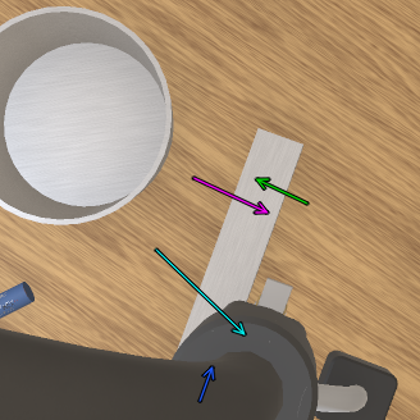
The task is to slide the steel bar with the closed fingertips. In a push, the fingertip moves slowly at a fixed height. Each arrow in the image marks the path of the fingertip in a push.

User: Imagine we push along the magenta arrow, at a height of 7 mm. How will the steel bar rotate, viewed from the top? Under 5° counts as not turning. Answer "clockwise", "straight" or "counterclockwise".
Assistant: clockwise

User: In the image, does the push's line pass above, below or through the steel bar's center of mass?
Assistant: Above it

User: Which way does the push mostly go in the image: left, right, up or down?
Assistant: right

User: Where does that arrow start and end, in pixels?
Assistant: From (193, 178) to (266, 212)
